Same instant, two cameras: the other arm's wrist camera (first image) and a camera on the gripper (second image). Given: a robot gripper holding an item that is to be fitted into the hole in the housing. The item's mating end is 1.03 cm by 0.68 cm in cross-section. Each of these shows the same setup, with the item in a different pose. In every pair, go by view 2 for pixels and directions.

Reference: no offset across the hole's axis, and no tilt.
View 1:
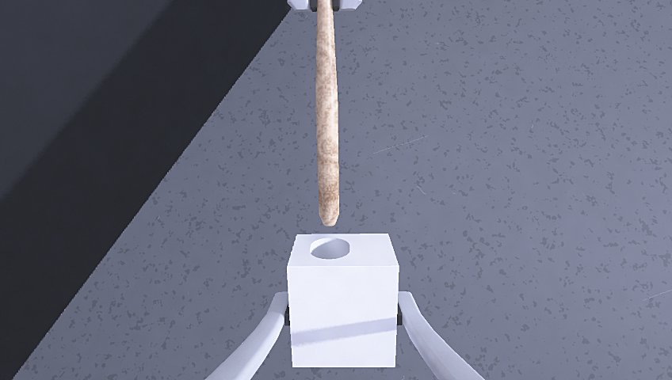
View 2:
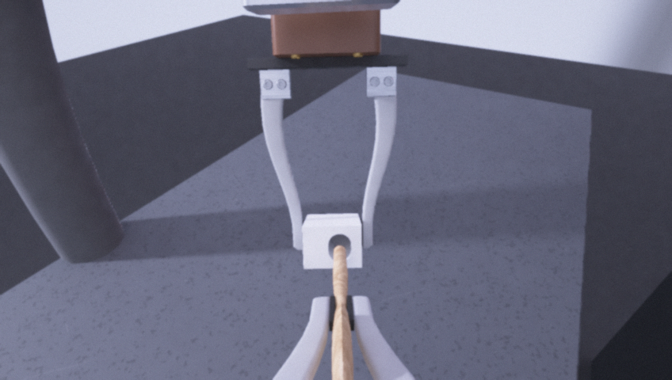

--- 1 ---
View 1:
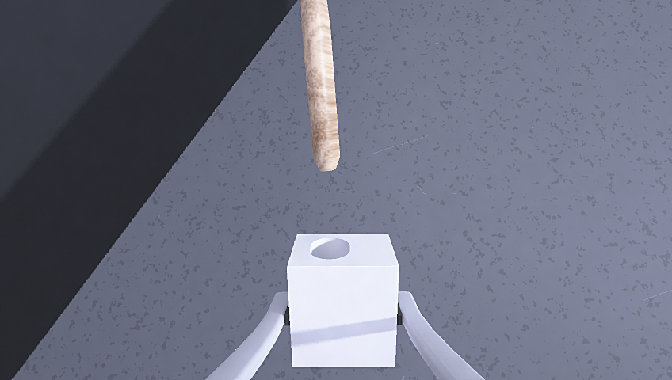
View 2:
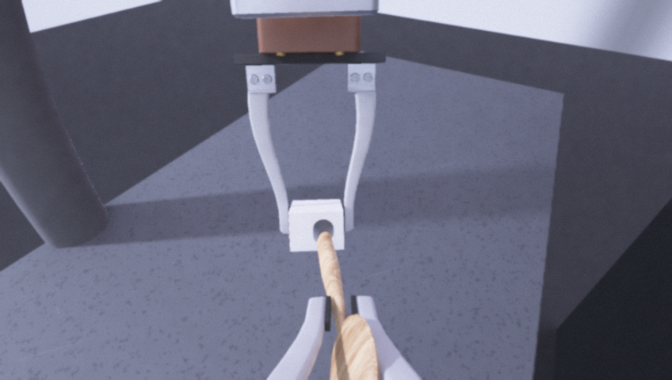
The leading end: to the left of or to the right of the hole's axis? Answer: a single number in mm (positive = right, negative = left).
-0.1
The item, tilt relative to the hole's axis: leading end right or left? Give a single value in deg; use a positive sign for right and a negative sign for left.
-4
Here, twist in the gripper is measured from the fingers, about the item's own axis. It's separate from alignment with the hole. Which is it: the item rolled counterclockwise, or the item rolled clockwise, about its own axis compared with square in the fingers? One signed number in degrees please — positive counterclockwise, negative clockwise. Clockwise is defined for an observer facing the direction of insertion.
-24
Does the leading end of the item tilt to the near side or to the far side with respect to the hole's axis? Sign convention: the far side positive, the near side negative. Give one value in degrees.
-5
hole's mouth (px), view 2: (323, 232)
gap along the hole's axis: 29.6 mm

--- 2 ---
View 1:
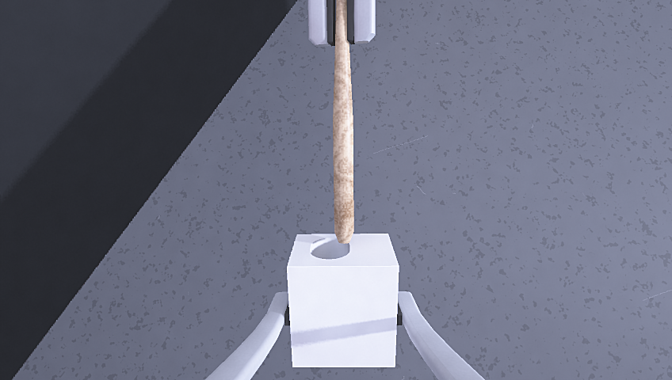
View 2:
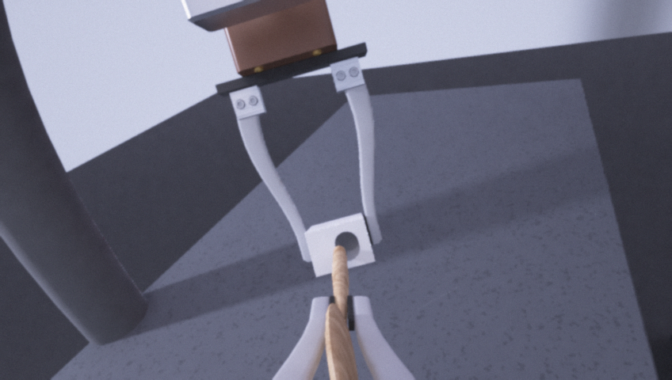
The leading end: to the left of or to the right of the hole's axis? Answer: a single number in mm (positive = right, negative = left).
-4.3
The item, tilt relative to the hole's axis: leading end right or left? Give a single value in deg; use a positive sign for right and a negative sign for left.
-2
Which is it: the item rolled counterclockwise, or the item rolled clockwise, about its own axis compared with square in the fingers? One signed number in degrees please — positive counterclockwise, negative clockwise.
15
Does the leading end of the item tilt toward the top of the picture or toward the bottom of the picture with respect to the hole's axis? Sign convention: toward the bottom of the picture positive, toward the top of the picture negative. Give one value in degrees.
-6
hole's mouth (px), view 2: (347, 246)
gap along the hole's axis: 1.7 mm
